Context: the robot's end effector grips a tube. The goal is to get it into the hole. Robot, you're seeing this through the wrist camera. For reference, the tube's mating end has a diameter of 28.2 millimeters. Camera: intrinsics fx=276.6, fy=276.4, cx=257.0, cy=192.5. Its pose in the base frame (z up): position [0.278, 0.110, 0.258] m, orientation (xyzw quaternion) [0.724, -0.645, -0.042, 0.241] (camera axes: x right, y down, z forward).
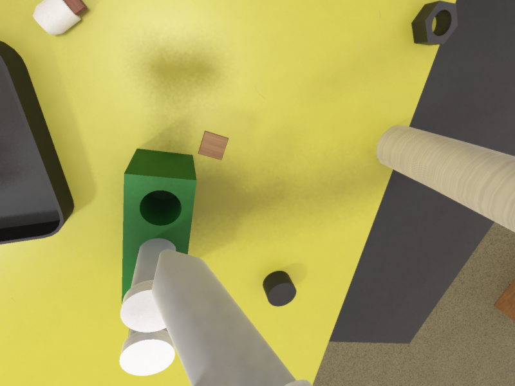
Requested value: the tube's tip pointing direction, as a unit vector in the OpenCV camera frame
[-0.56, -0.35, 0.75]
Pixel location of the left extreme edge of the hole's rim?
(139, 206)
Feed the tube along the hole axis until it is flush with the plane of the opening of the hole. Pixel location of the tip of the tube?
(169, 206)
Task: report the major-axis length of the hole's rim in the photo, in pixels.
42
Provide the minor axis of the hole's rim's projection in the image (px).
35
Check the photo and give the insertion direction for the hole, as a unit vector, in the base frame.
[0.00, 0.00, -1.00]
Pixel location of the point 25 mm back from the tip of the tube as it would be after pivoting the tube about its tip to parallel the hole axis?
(163, 286)
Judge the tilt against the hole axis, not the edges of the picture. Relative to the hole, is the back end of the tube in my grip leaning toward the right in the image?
Yes
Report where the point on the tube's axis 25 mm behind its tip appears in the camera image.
(181, 281)
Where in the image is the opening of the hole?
(160, 208)
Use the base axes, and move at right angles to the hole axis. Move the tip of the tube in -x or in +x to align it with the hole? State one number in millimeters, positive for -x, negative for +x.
1.6
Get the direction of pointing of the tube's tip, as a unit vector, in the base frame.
[-0.05, 0.33, -0.94]
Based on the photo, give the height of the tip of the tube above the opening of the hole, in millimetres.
59.1
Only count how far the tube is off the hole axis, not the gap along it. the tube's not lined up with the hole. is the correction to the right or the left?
to the left
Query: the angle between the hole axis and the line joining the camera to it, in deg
27
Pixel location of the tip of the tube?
(165, 254)
